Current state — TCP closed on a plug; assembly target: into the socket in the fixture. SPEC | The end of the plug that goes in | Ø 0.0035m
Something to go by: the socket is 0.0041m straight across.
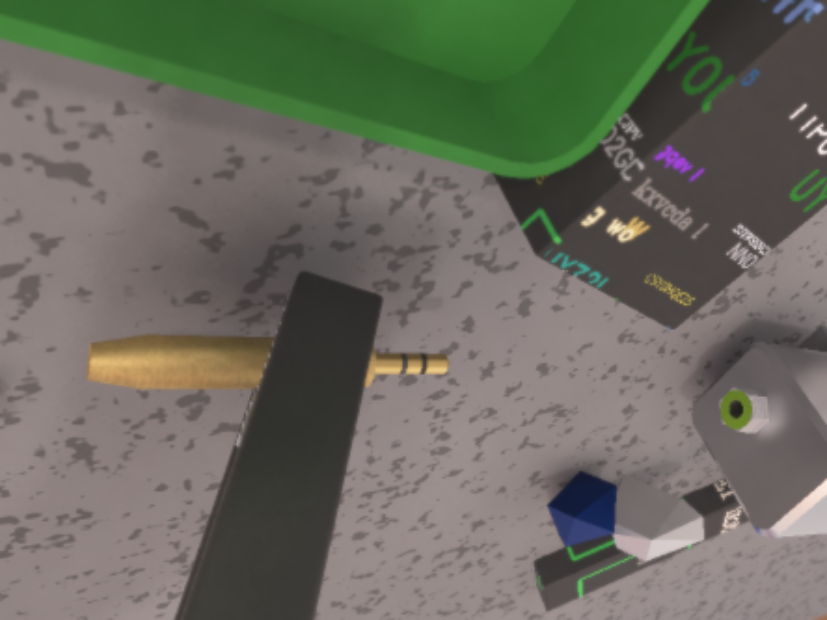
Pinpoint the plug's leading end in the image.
(446, 363)

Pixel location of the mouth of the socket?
(736, 409)

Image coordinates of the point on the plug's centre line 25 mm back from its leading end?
(299, 362)

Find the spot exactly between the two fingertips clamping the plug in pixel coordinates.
(320, 331)

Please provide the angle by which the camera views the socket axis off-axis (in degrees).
36

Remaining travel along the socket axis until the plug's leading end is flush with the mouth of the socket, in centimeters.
8.3 cm

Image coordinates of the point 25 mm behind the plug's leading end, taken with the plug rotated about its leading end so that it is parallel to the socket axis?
(311, 350)

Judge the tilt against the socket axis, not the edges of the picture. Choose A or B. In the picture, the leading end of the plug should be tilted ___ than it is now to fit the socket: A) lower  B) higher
A

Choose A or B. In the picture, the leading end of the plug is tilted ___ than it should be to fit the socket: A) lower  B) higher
B

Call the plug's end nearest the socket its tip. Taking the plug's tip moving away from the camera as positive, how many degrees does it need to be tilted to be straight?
10°

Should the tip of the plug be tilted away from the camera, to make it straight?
Yes
